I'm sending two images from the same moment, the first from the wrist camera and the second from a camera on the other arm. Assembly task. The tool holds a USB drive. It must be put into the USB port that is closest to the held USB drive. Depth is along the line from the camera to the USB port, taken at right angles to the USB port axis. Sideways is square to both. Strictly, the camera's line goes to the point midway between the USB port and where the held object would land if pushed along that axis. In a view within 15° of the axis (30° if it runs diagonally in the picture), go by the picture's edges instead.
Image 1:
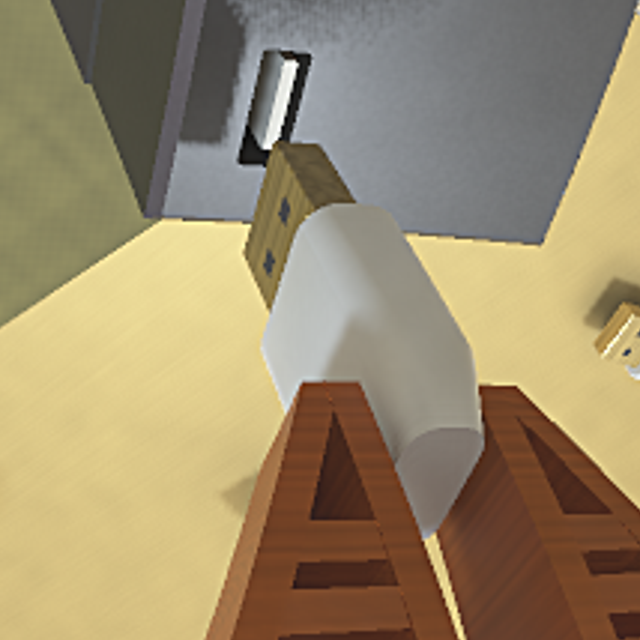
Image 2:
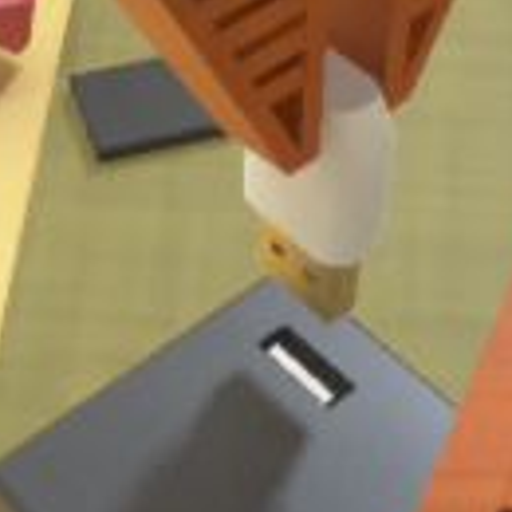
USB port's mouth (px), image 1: [274, 110]
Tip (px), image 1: [280, 199]
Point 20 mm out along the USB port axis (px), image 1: [350, 237]
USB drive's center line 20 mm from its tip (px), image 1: [359, 355]
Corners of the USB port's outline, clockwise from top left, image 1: [263, 48], [313, 53], [282, 168], [235, 164]
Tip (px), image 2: [304, 285]
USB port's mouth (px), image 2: [306, 365]
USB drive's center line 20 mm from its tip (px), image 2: [316, 165]
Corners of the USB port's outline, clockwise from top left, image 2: [255, 343], [285, 322], [358, 387], [328, 410]
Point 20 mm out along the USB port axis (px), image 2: [317, 255]
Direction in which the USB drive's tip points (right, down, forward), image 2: [0.02, 0.71, 0.70]
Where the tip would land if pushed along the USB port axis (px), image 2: [299, 339]
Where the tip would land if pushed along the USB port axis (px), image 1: [246, 138]
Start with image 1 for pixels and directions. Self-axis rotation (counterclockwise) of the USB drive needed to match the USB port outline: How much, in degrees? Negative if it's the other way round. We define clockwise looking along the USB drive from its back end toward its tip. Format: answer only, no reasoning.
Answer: 0.0
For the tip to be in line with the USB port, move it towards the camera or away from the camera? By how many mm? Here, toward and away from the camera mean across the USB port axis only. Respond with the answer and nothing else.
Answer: 1.2 mm towards
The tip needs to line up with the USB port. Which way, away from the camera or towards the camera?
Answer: Towards
